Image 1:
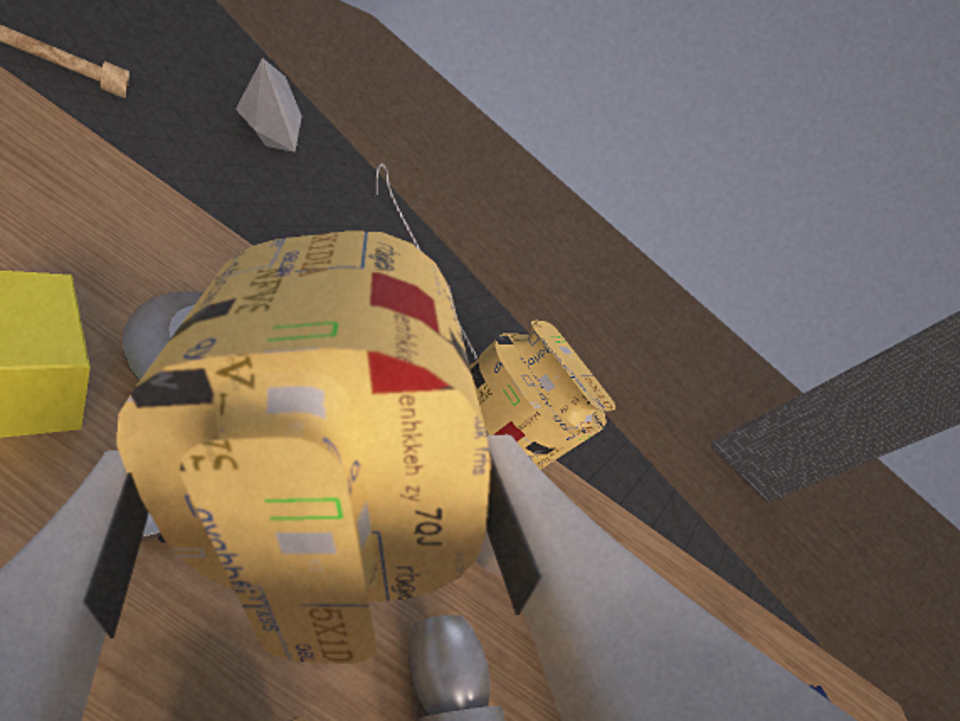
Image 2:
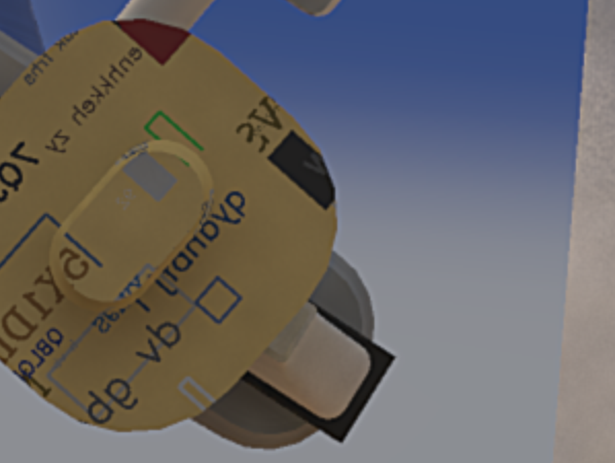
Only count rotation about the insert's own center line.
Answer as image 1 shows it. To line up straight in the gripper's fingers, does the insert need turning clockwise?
Yes
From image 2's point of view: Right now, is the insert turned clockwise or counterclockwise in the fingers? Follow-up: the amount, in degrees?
Clockwise, 8.3°
